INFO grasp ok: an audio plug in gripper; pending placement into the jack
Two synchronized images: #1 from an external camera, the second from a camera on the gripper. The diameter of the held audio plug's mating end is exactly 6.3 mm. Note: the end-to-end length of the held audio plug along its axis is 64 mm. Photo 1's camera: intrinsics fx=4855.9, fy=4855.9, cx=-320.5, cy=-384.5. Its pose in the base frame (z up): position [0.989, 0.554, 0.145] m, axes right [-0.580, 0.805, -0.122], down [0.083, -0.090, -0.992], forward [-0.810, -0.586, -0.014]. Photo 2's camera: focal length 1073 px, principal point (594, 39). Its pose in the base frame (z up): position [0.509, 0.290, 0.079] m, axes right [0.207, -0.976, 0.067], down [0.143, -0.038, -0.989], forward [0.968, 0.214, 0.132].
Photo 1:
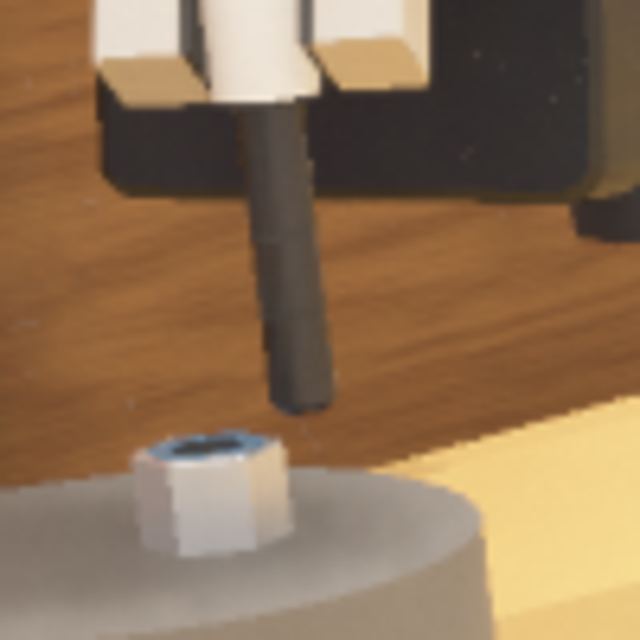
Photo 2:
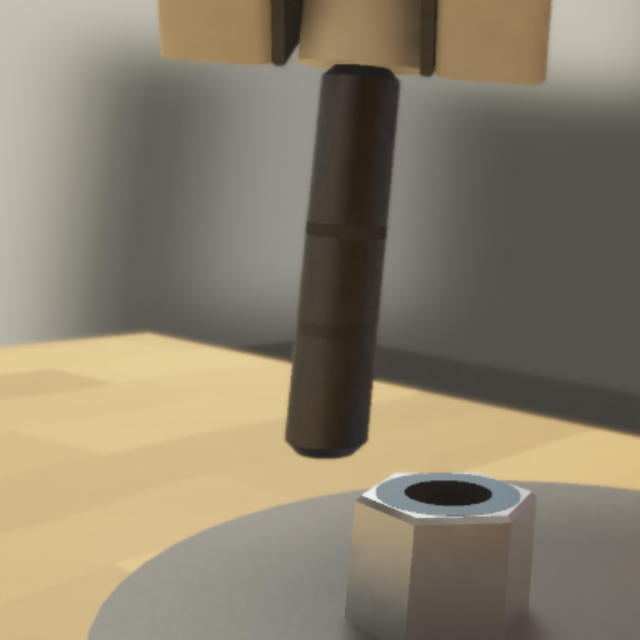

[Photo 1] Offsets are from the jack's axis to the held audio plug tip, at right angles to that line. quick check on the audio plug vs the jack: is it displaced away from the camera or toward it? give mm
toward the camera, 1.6 mm
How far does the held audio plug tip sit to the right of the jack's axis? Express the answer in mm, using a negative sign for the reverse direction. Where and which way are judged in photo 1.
9.6
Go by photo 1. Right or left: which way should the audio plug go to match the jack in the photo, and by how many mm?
Left, 9.6 mm
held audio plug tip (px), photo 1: (304, 409)
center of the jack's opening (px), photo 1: (206, 446)
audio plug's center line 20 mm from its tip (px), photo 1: (279, 199)
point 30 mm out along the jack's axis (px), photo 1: (168, 133)
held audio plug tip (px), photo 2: (325, 451)
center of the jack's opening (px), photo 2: (448, 493)
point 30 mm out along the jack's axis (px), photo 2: (479, 111)
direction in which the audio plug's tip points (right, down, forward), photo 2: [-0.07, 0.99, -0.13]
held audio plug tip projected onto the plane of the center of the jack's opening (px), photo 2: (321, 490)
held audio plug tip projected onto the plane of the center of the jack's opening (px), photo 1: (308, 439)
